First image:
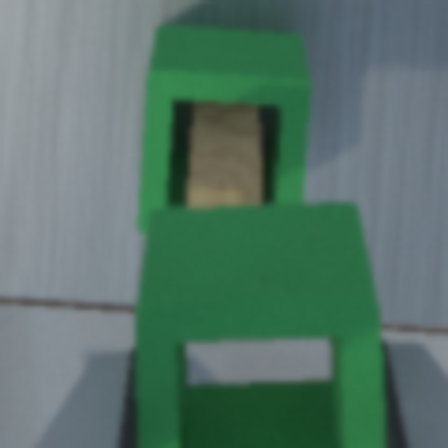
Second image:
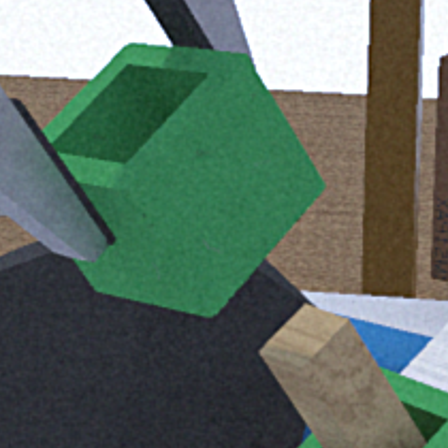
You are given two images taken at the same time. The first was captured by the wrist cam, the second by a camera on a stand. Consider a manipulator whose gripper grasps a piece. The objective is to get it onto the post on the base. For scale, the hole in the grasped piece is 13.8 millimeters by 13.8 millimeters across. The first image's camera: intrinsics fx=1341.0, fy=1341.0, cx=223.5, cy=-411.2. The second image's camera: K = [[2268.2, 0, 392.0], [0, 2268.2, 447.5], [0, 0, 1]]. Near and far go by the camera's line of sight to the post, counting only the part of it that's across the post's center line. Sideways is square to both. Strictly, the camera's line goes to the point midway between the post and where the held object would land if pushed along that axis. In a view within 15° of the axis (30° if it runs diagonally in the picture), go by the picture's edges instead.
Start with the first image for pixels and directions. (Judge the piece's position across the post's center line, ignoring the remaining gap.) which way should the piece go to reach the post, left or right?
left
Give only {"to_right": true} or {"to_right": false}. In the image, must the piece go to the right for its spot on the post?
{"to_right": false}
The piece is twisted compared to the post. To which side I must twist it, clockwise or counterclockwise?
Clockwise
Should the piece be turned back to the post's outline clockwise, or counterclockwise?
clockwise
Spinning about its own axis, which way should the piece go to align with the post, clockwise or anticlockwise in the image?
It should go clockwise.
